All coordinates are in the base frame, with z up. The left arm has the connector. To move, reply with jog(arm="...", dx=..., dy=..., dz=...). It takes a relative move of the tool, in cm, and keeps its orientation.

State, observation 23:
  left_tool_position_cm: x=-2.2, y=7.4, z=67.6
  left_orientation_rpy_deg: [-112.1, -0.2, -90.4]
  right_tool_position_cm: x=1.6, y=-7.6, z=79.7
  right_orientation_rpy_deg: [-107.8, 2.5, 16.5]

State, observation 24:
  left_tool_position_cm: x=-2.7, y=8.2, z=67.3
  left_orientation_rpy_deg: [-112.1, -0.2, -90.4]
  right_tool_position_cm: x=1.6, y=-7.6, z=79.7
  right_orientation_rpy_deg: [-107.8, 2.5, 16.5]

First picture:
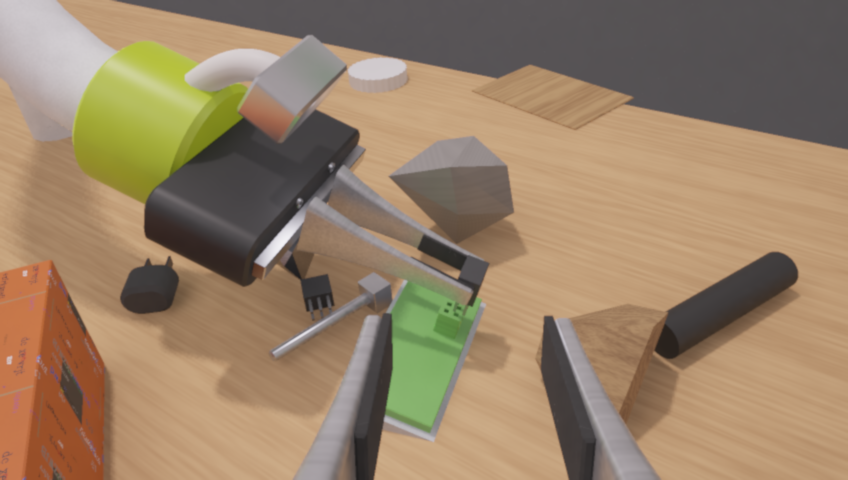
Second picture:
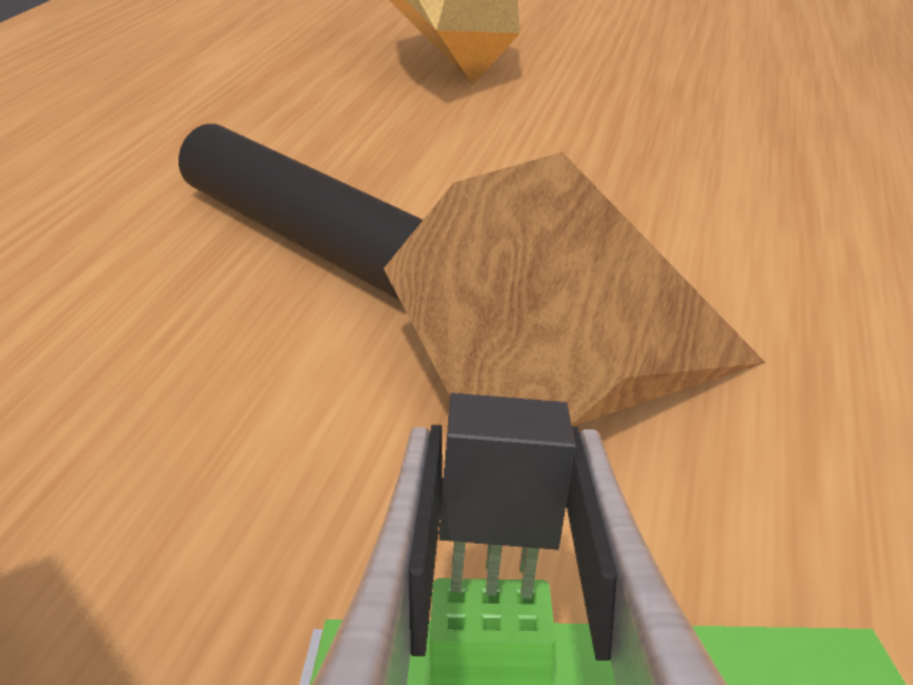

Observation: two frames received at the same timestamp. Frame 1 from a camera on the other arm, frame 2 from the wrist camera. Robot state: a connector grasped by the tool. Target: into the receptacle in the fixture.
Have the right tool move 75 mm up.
jog(arm="right", dx=0.0, dy=0.0, dz=7.5)

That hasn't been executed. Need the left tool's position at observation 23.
x=-2.2, y=7.4, z=67.6
